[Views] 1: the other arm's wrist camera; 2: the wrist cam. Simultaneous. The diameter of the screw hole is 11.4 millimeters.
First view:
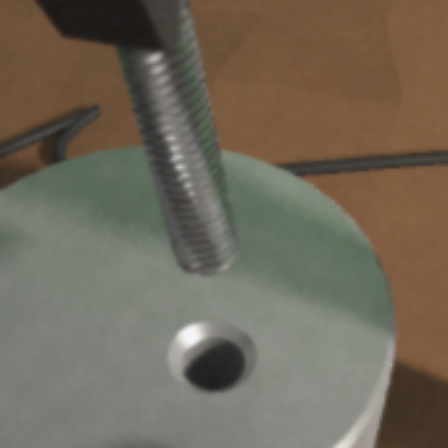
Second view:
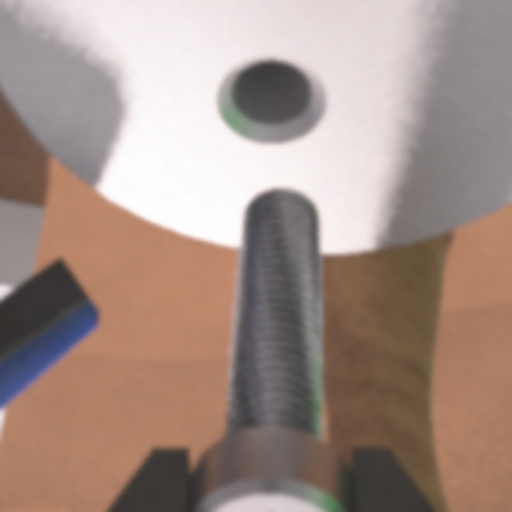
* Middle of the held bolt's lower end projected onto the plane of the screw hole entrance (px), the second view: (280, 101)
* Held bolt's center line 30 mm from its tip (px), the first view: (167, 89)
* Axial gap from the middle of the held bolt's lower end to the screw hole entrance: 24.2 mm

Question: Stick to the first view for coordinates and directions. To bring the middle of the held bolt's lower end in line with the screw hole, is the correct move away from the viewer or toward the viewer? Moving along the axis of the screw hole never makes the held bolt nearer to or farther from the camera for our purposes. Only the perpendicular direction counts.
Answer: Toward

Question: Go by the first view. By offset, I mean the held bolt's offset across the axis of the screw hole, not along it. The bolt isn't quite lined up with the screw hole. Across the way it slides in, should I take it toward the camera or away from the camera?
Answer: toward
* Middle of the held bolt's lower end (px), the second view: (281, 218)

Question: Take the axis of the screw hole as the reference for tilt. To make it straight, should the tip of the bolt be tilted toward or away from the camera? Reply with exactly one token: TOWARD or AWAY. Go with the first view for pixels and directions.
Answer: AWAY

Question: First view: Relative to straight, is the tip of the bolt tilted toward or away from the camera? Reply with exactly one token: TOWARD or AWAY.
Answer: TOWARD
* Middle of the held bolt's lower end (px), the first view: (208, 254)
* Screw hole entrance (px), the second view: (271, 101)
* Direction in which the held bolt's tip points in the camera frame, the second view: [0.03, -0.49, 0.87]
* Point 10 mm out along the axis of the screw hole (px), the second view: (271, 146)
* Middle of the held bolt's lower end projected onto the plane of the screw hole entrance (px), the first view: (214, 351)
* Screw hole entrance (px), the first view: (212, 356)
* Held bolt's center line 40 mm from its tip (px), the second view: (273, 449)
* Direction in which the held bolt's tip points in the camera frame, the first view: [0.16, 0.57, 0.81]
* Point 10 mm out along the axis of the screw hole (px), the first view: (209, 319)
